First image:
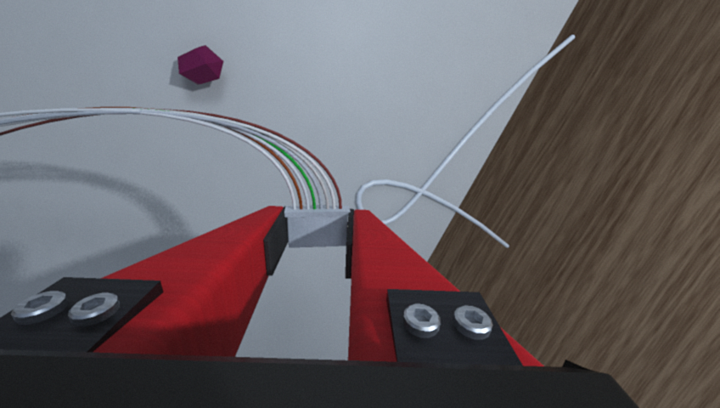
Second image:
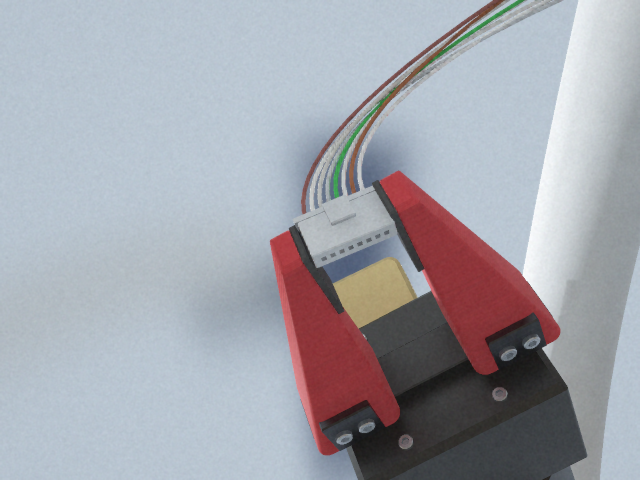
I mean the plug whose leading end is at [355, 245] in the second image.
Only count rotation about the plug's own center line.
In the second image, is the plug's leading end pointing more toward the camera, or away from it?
toward

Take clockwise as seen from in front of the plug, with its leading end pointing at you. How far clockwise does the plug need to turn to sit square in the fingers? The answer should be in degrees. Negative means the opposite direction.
-8

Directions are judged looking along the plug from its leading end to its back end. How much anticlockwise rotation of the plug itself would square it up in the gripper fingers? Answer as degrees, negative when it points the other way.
8

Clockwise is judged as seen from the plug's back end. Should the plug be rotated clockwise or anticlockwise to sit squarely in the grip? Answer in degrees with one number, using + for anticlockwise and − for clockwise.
-8
